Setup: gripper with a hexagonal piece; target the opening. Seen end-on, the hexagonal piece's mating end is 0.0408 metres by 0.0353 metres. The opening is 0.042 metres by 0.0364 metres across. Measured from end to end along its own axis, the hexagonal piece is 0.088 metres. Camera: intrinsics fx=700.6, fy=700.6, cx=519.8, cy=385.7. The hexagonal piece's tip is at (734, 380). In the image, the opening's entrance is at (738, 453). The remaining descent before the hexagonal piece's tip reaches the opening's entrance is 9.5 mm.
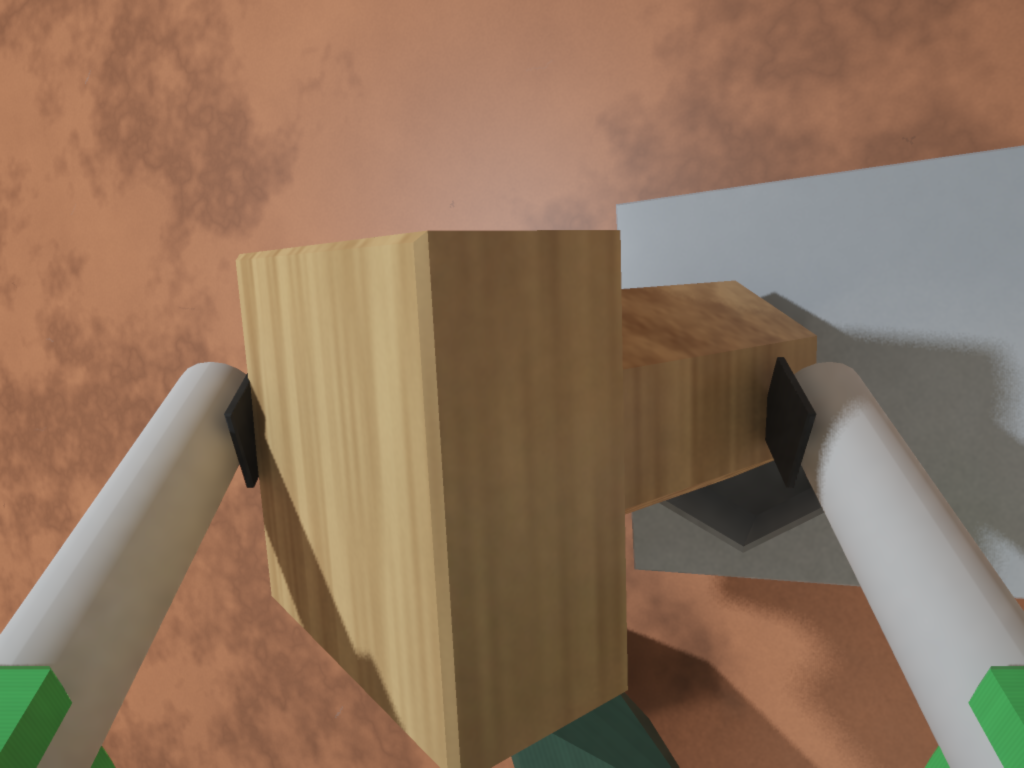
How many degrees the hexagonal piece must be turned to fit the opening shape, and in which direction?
5° counterclockwise

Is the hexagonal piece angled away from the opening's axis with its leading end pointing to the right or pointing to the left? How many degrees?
28° right

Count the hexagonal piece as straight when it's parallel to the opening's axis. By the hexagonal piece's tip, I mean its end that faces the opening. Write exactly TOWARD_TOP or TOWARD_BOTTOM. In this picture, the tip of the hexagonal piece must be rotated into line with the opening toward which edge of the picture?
TOWARD_BOTTOM

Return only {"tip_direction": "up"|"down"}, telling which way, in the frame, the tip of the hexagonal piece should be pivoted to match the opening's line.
{"tip_direction": "down"}

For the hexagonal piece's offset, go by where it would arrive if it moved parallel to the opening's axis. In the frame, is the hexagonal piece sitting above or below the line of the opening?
Above
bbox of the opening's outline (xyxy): [654, 362, 830, 542]
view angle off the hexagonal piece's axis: 36°
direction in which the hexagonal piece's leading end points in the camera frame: [0.79, -0.14, 0.60]
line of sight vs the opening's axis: 11°
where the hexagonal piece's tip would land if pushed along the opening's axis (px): (739, 378)
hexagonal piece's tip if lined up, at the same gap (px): (733, 460)
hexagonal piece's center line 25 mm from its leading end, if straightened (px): (715, 389)
